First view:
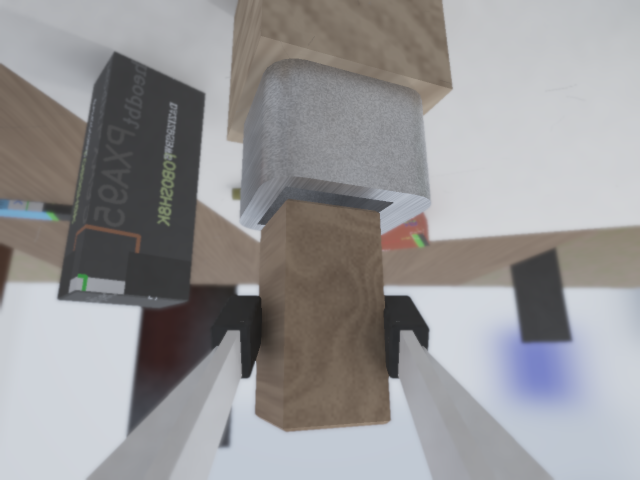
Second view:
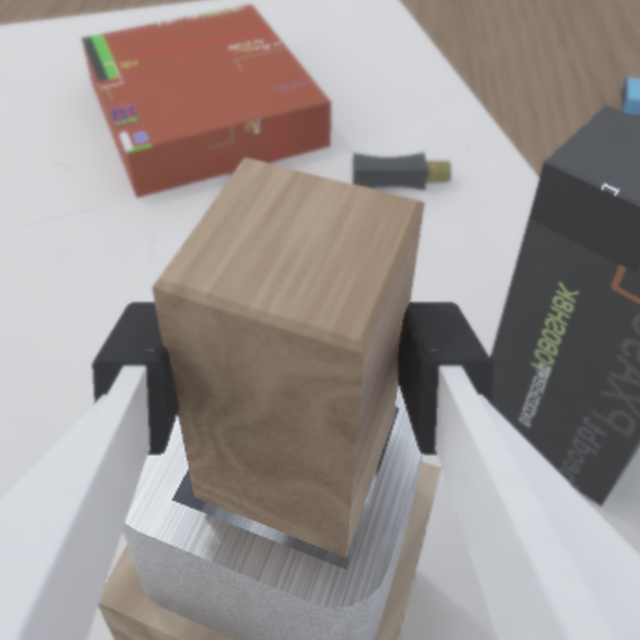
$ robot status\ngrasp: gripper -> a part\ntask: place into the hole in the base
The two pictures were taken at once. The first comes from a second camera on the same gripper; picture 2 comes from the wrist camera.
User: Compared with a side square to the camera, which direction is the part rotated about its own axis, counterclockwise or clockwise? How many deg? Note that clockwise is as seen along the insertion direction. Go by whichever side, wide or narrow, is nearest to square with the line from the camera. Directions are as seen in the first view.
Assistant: clockwise, 22°
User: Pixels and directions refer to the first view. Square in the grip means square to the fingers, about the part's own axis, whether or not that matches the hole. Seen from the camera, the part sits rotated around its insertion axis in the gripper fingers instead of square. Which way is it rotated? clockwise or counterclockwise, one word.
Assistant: clockwise
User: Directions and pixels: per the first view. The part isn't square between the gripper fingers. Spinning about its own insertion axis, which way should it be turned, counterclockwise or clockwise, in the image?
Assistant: counterclockwise
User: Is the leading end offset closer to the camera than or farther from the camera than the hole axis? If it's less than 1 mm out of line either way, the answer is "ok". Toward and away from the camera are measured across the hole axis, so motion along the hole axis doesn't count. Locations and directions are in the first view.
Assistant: closer
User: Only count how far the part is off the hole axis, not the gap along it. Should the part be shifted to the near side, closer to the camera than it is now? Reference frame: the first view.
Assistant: No
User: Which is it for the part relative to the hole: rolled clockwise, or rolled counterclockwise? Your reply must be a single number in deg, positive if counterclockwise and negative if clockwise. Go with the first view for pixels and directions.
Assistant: 0
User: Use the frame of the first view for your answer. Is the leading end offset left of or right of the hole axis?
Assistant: left
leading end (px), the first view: [316, 219]
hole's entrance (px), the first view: [320, 214]
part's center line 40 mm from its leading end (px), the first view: [317, 378]
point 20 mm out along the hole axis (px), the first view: [321, 286]
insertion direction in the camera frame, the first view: [-0.01, -0.96, 0.28]
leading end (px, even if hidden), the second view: [298, 458]
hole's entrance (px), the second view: [291, 451]
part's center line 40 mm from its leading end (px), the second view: [296, 290]
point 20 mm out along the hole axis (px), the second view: [289, 380]
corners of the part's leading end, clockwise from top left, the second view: [261, 380], [387, 422], [342, 552], [202, 496]
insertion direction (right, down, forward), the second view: [0.01, 0.75, 0.66]
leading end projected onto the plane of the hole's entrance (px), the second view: [298, 466]
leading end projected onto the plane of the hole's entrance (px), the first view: [316, 210]
